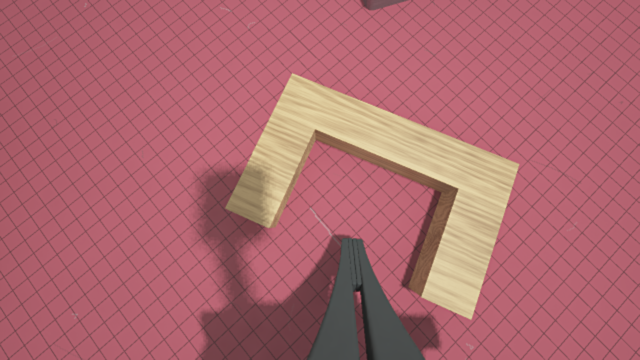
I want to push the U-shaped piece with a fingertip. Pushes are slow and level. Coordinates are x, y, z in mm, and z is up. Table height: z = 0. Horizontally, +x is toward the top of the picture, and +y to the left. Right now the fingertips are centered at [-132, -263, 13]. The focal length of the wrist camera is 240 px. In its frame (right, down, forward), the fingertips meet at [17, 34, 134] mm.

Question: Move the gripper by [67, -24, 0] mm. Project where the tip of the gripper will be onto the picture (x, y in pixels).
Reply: [388, 128]

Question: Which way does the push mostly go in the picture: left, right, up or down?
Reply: up

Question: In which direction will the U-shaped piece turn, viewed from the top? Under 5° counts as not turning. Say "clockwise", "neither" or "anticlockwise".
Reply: neither

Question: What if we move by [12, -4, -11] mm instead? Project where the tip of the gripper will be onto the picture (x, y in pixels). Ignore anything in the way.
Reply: [355, 219]

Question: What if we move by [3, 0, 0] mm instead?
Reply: [351, 236]

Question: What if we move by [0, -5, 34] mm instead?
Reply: [372, 249]

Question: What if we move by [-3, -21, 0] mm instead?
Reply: [389, 246]

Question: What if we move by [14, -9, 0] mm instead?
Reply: [366, 217]

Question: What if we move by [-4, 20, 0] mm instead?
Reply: [315, 249]
